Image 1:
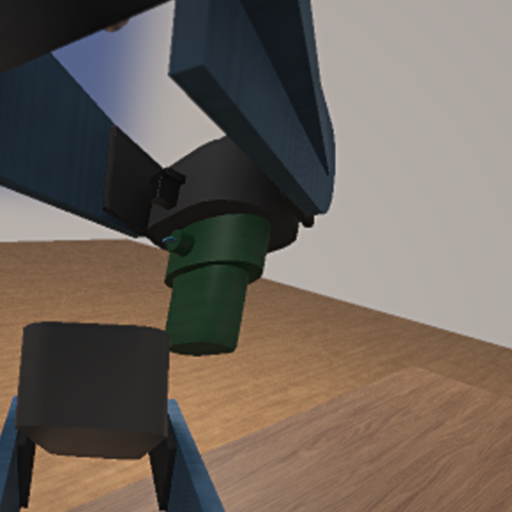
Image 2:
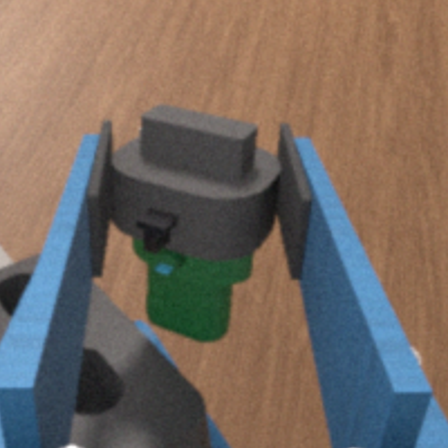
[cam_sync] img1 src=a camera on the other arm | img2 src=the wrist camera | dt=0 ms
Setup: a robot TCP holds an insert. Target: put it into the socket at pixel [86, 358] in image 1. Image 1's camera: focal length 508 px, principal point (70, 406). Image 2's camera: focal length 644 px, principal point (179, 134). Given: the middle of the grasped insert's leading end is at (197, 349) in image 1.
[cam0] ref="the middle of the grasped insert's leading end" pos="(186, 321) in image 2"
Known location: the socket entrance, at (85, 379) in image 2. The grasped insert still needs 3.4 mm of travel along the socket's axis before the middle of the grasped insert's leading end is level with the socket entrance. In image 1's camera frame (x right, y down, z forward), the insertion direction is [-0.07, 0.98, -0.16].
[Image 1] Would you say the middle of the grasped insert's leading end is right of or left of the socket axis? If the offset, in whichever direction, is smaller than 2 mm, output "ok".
Right

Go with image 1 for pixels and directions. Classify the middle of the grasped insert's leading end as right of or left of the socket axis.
Right

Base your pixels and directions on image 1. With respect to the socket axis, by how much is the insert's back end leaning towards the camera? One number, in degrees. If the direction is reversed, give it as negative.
4

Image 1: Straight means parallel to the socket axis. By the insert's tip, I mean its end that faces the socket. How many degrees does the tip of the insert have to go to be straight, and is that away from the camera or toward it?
4°, toward the camera

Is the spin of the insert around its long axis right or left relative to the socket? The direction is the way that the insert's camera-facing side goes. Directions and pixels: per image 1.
Right

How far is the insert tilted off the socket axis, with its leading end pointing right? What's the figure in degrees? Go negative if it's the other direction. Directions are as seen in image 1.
-8

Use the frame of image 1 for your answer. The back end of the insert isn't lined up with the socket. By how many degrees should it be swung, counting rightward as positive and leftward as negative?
-8°

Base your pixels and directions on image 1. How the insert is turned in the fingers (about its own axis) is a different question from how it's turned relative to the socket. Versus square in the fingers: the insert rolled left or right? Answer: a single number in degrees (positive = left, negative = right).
27

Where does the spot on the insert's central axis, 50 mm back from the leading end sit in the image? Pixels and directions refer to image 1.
(229, 171)

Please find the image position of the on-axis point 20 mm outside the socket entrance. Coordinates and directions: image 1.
(90, 288)

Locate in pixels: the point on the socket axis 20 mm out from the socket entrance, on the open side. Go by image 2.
(71, 313)

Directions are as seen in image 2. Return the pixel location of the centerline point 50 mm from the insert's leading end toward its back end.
(197, 148)

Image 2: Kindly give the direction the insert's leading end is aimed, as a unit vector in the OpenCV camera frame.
[-0.05, 0.92, 0.38]

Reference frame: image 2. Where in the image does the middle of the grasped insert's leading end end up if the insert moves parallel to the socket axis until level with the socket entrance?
(188, 331)

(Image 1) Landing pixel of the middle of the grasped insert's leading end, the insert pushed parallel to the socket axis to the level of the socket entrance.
(196, 362)
